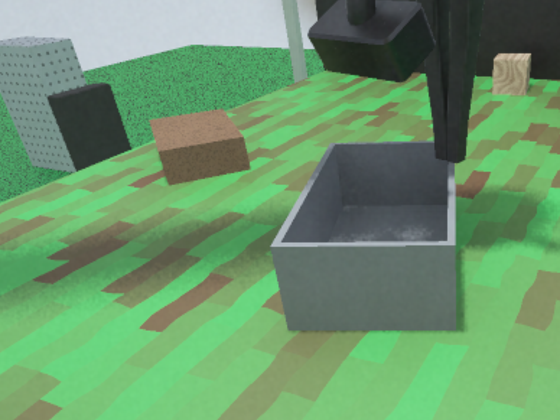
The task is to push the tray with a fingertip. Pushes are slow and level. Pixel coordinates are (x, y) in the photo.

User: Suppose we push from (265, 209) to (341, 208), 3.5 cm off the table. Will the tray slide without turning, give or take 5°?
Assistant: Yes.
